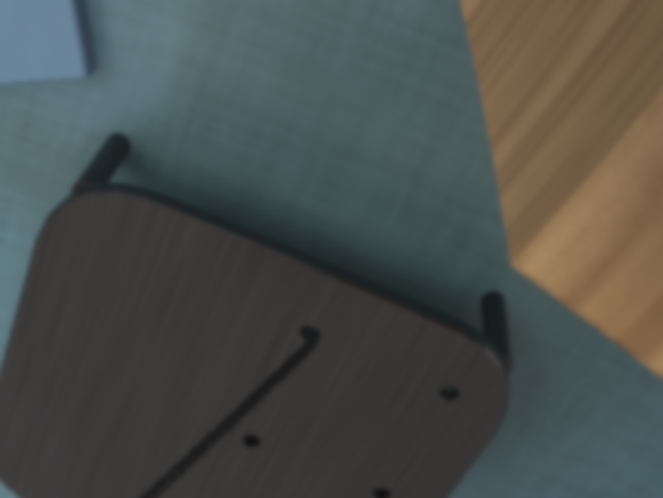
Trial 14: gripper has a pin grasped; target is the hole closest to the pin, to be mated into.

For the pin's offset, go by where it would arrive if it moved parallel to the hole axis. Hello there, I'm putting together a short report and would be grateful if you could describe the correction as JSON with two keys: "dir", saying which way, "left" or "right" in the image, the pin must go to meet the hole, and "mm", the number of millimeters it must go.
{"dir": "left", "mm": 1.9}
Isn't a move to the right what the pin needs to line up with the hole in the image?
No
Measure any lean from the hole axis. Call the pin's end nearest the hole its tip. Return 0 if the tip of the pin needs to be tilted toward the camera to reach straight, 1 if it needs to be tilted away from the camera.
1
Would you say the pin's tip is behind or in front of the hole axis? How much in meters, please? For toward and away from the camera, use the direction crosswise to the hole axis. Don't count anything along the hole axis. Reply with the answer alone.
0.0075 m in front
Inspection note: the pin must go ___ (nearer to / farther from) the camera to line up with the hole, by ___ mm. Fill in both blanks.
Farther from, 7.5 mm
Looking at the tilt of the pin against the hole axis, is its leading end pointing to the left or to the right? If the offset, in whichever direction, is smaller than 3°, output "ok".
Right
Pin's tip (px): x=320, y=335
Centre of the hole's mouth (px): x=308, y=334
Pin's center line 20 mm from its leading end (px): x=244, y=408
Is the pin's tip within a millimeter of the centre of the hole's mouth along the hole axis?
No
